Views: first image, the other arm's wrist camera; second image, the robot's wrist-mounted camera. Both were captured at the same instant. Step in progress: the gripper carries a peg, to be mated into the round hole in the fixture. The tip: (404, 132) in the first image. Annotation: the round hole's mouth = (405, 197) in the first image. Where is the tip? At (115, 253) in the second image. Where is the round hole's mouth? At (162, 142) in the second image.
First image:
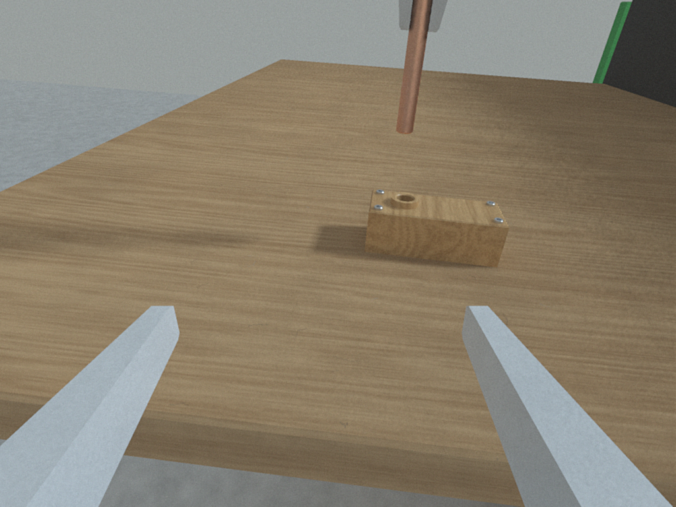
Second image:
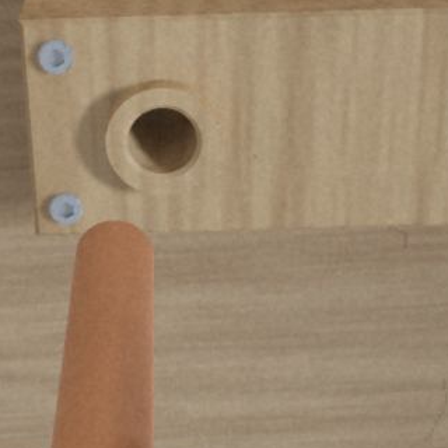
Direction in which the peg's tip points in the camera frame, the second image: [0.00, -0.46, 0.89]
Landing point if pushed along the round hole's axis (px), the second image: (121, 140)
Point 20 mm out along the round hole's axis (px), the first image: (409, 167)
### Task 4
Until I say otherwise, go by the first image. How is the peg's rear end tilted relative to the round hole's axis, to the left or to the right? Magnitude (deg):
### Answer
0 degrees
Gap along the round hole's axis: 40.3 mm
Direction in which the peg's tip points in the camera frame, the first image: [-0.06, 0.86, 0.51]
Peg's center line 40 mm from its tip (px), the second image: (104, 426)
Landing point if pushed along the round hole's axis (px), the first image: (395, 196)
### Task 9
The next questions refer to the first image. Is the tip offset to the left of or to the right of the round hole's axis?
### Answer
Left
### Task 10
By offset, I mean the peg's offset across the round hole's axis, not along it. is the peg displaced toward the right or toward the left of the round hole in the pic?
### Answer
toward the left
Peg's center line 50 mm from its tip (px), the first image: (417, 35)
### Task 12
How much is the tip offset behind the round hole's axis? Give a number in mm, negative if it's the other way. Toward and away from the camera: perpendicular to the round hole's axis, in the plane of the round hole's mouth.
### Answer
0.2
